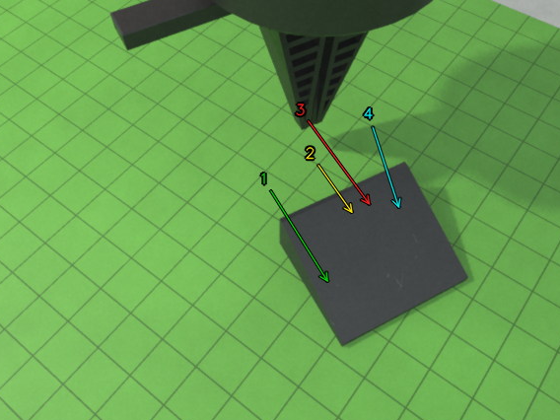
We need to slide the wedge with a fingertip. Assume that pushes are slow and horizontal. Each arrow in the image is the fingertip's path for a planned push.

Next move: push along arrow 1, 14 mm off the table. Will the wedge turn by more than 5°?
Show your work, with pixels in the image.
The push goes from [270, 190] to [327, 281].
In the image, it goes mostly down.
The center of mass is at [364, 241]. Projected to the push's height, it's at [367, 232].
The push's line passes left of the center of mass.
Pushing down, left of the center of mass, turns it counterclockwise.
Answer: Yes.
